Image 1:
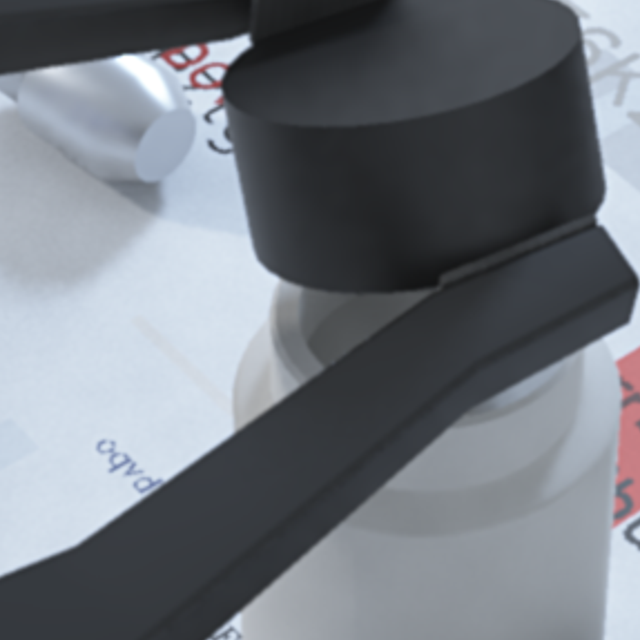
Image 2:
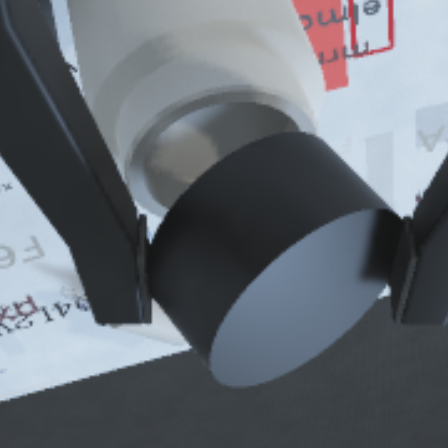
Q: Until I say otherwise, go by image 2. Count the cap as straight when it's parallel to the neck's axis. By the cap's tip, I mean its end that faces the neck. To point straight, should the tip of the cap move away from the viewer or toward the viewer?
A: away

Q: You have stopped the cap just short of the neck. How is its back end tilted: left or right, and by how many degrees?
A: Right, 21°

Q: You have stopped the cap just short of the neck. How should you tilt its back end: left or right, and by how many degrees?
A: Left, 21°

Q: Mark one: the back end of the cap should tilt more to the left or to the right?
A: left
